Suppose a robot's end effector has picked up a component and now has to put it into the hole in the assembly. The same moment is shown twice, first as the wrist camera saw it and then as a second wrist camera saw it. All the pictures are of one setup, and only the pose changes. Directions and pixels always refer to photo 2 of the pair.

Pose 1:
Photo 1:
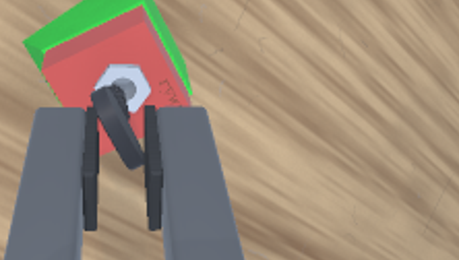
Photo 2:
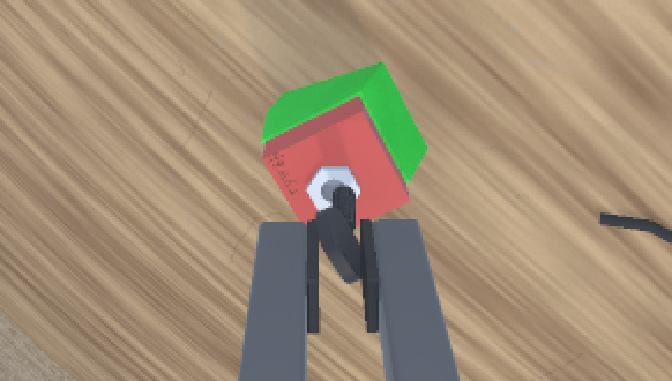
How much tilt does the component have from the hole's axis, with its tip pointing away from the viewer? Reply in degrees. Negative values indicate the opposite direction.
-7
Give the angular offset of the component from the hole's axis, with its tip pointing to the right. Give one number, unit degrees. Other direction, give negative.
+4
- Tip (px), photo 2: (344, 194)
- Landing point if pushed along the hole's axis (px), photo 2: (343, 189)

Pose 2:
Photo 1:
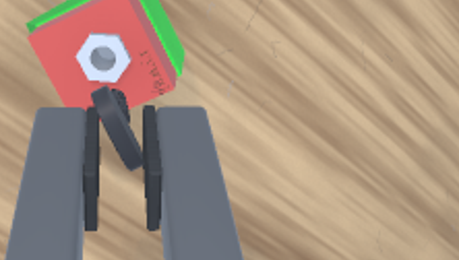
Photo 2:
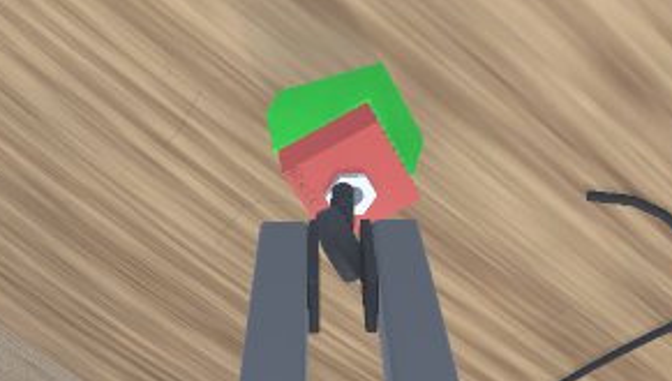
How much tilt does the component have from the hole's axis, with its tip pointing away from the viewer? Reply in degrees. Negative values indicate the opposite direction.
-1
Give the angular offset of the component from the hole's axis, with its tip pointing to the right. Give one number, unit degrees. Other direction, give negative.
+12
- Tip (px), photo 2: (342, 191)
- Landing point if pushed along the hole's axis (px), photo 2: (336, 173)

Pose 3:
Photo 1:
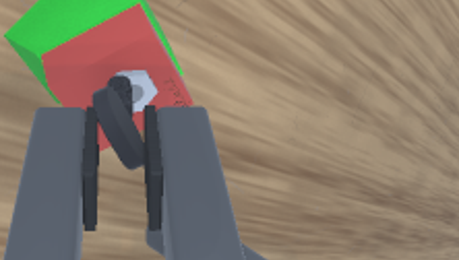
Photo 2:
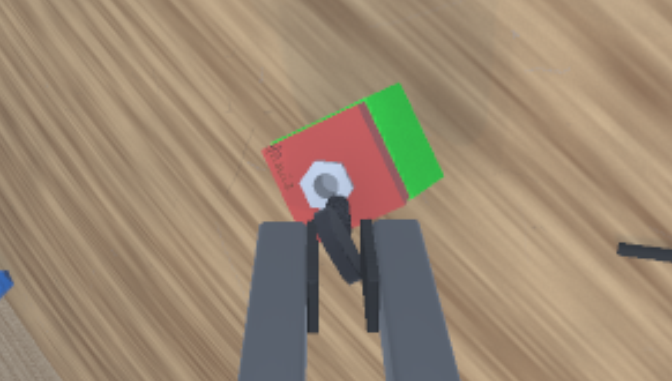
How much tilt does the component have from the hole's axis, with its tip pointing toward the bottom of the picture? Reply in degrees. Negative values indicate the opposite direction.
-15
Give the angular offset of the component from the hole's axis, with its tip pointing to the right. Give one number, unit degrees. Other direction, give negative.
-13
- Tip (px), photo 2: (337, 204)
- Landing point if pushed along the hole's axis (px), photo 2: (338, 203)
